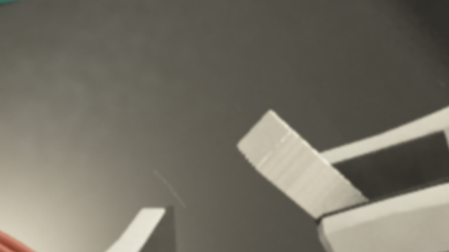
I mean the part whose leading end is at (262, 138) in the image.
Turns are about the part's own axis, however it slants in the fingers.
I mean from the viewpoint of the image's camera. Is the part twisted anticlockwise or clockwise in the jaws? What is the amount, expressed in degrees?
26 deg anticlockwise
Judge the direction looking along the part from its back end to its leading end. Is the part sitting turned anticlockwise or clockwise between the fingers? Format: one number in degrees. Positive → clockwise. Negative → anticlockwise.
+26
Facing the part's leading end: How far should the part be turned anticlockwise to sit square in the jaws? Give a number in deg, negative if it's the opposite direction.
-26
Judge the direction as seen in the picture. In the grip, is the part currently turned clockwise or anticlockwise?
anticlockwise
